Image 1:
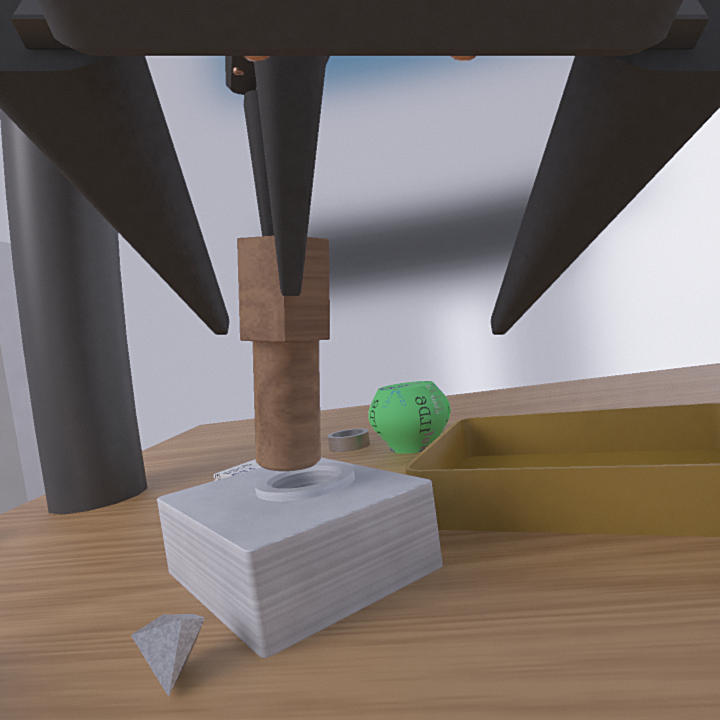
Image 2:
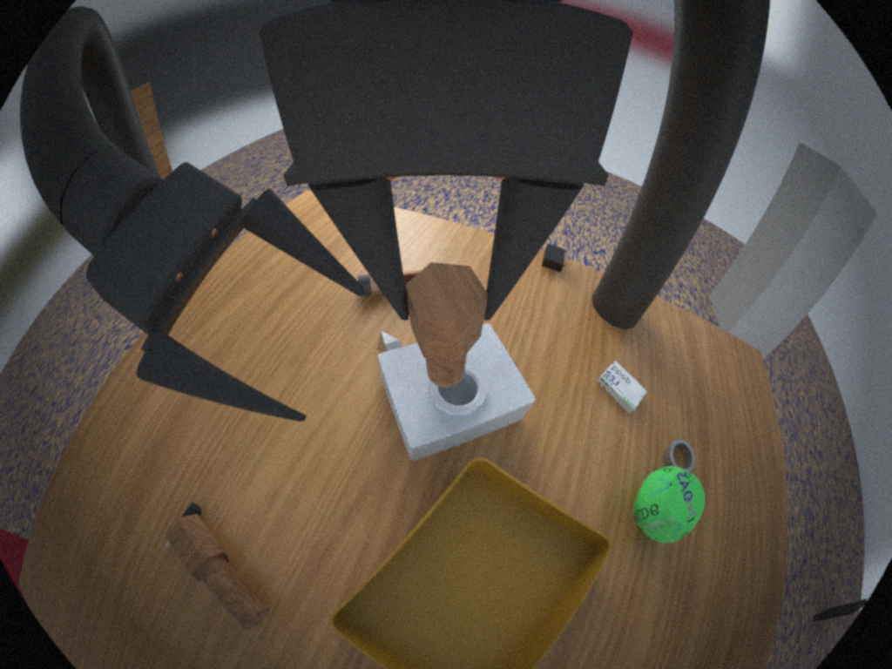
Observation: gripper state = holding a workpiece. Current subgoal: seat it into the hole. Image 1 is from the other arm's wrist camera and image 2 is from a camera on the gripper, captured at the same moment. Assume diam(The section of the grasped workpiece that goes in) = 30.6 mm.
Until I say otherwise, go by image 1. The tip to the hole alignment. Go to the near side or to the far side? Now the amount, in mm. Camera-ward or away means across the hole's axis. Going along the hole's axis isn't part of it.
far side, 11.9 mm
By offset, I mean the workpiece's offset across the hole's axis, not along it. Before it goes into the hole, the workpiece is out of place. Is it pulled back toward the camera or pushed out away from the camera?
Pulled back
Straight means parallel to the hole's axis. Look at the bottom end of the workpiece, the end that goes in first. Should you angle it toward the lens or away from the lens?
toward
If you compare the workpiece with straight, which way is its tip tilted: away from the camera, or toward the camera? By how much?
Away from the camera, 4.1 degrees
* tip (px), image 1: (288, 462)
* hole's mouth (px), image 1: (304, 476)
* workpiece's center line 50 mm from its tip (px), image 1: (286, 357)
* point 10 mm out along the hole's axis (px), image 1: (301, 456)
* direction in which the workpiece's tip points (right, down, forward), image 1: [0.01, 0.99, 0.11]
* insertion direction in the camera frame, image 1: [0.14, 0.99, 0.06]
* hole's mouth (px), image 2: (458, 386)
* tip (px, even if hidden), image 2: (445, 371)
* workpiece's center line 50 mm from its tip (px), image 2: (445, 340)
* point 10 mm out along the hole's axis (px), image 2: (459, 380)
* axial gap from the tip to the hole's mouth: 10.9 mm
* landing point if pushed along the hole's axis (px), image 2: (444, 378)
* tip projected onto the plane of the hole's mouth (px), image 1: (291, 485)
